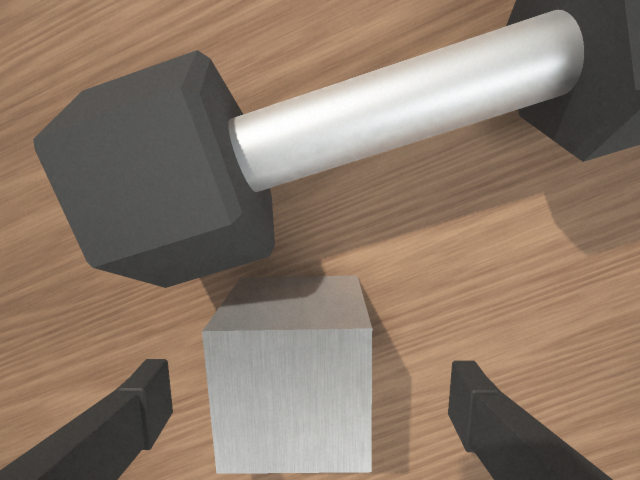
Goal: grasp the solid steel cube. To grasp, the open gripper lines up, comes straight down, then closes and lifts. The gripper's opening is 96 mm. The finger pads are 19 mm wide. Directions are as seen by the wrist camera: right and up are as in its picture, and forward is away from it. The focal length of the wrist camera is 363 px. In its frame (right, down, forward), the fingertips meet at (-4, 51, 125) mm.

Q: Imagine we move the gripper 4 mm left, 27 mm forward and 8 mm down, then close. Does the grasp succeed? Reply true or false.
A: true

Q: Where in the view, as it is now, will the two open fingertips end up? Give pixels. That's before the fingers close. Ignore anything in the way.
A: (186, 378) and (415, 379)

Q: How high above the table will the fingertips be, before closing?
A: 13 mm
